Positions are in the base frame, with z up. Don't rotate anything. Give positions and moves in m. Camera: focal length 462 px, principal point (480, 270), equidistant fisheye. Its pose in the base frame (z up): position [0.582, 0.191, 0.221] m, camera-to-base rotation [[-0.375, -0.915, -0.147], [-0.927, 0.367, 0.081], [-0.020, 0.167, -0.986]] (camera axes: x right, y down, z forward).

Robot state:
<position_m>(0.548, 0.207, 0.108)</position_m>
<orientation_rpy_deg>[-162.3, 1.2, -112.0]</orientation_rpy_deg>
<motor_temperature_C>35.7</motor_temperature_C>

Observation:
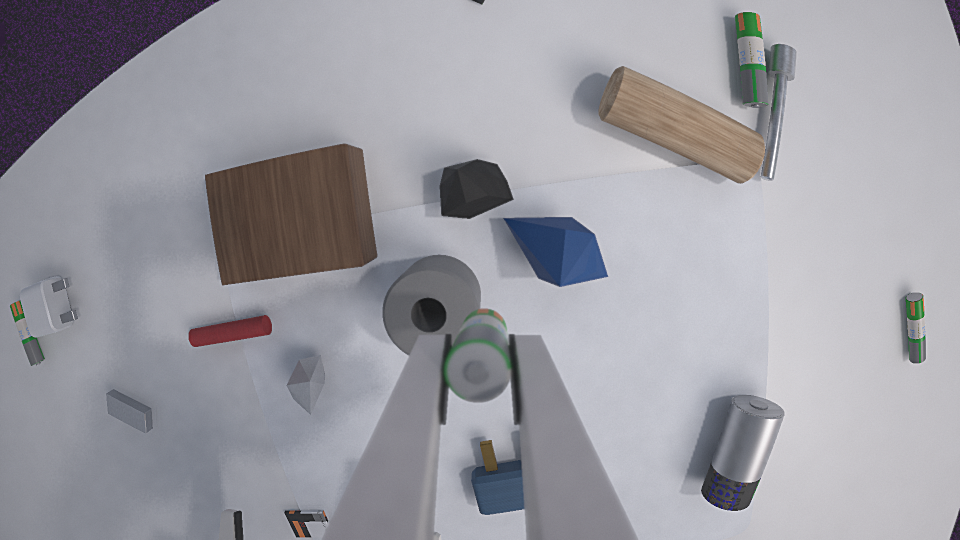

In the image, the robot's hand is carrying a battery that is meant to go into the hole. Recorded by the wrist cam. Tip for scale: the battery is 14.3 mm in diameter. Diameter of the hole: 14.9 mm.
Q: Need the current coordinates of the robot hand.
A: (0.548, 0.207, 0.108)
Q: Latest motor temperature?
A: 35.7 C
